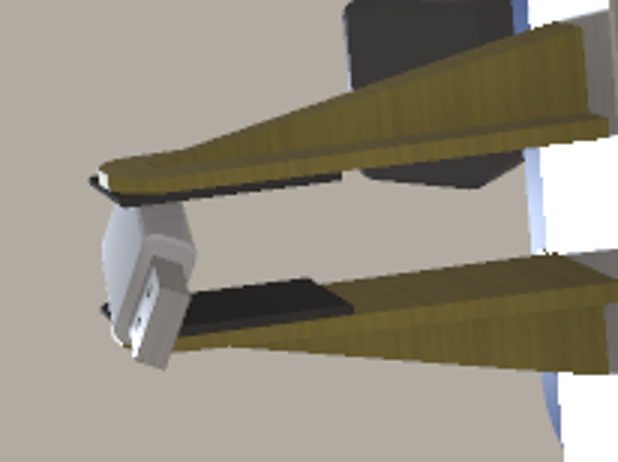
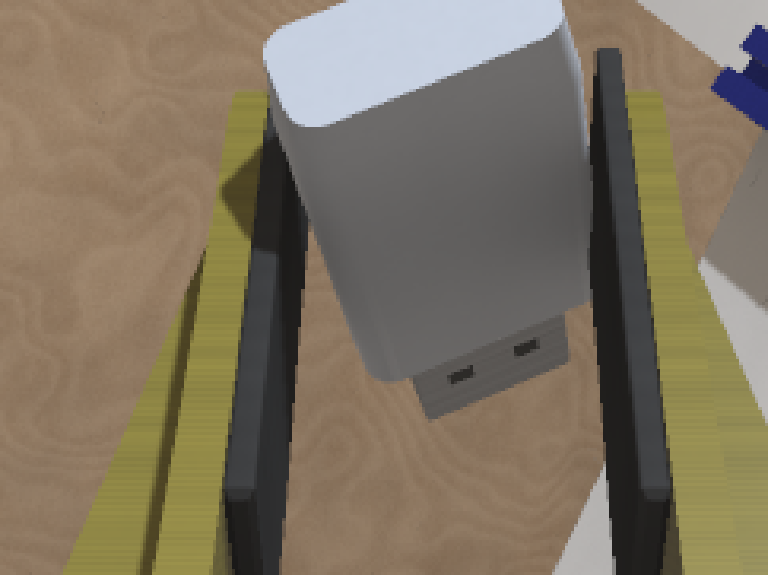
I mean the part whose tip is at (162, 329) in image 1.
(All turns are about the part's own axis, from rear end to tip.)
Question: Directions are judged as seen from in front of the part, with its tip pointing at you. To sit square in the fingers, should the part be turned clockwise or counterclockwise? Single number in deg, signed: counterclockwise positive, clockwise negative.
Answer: 22
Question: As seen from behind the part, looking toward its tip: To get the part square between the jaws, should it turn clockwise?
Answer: yes
